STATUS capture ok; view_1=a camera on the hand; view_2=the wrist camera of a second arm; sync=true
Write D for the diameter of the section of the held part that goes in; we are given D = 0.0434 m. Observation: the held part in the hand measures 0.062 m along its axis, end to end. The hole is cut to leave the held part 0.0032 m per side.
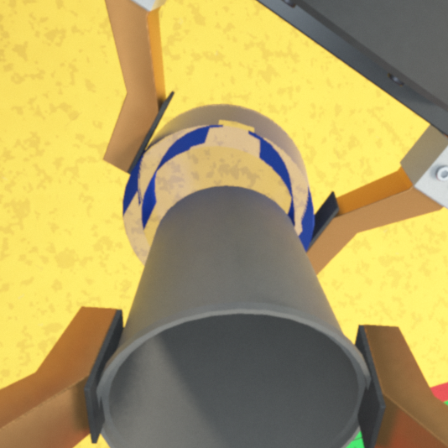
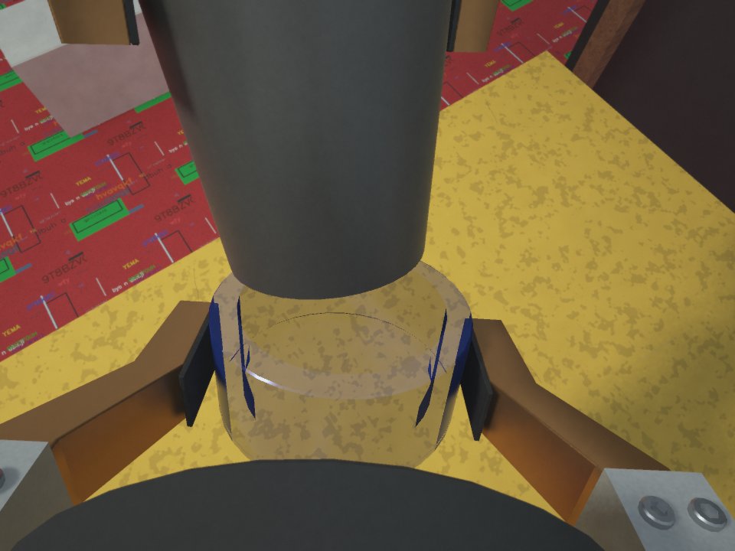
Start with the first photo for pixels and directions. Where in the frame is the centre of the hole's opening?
(218, 222)

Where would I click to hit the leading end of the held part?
(226, 250)

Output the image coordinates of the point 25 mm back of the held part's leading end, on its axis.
(229, 302)

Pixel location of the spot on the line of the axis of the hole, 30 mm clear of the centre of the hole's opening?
(210, 268)

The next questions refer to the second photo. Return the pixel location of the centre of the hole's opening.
(343, 301)

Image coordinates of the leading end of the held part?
(328, 247)

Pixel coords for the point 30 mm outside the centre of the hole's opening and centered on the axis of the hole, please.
(351, 183)

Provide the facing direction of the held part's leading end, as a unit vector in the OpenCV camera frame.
[0.06, 0.87, 0.49]

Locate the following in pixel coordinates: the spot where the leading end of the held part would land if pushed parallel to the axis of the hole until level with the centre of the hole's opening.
(325, 298)

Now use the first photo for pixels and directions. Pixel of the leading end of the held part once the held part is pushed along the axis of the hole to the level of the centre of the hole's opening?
(228, 230)

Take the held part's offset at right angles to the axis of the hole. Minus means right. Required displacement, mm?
3.8 mm

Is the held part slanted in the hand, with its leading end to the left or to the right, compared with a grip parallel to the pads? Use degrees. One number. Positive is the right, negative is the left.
-6

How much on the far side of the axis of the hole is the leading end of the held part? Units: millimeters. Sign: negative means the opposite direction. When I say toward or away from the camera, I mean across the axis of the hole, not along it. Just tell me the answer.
2.3

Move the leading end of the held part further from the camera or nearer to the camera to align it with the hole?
nearer

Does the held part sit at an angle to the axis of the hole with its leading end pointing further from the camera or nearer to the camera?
nearer

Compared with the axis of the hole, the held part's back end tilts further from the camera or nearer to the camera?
further

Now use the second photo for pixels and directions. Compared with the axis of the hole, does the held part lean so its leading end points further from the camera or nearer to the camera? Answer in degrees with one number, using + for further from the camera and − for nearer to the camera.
-2

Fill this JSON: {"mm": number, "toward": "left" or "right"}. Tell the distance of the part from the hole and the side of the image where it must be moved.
{"mm": 4.3, "toward": "right"}

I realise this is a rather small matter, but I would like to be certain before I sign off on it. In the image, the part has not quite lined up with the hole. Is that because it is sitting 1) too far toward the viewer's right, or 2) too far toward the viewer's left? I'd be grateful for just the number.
2
